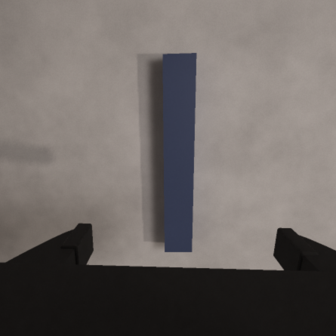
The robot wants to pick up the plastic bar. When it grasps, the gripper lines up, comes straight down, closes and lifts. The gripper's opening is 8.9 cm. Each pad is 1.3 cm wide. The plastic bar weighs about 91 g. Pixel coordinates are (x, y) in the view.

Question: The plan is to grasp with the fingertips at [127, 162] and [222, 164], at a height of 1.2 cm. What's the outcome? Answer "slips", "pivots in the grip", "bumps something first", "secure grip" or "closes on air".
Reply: secure grip
